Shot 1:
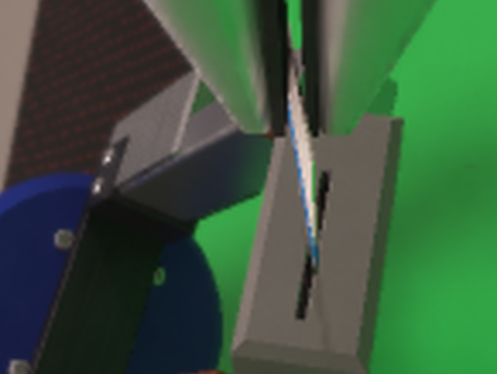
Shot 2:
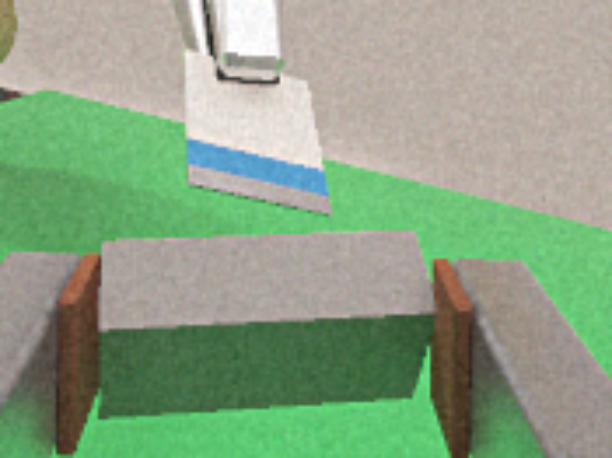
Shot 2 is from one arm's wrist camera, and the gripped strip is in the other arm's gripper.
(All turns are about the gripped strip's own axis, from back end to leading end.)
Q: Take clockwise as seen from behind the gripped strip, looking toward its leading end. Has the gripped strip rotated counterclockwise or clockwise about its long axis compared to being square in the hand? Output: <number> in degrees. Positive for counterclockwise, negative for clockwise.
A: +11
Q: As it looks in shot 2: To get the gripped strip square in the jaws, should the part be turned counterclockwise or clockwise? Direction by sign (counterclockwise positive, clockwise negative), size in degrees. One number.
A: +11
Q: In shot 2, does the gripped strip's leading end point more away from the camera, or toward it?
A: toward
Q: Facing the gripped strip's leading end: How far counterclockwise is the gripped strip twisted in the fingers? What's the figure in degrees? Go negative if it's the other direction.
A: -11
